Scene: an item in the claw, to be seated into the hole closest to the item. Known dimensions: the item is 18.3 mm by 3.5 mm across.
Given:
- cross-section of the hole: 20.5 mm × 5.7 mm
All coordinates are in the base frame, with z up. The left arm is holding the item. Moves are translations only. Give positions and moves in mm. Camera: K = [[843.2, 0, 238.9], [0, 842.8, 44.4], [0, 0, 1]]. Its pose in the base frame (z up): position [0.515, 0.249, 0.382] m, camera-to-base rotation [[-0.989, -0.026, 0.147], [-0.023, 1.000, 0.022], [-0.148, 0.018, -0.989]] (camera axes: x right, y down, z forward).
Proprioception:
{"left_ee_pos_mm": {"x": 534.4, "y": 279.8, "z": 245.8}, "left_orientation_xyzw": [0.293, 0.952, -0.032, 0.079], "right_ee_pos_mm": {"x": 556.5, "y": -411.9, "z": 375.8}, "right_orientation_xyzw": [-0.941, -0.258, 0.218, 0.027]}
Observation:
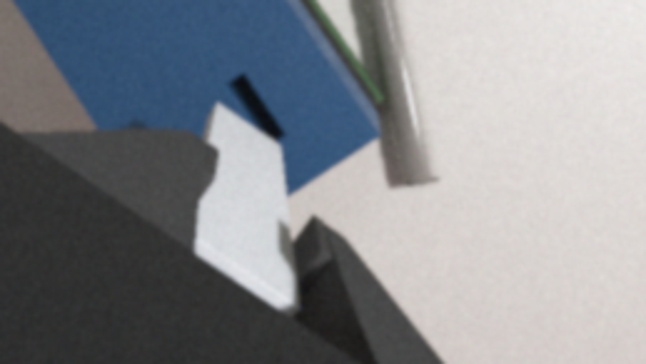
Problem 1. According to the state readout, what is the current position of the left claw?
{"x": 534.4, "y": 279.8, "z": 245.8}
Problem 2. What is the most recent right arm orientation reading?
[-0.941, -0.258, 0.218, 0.027]
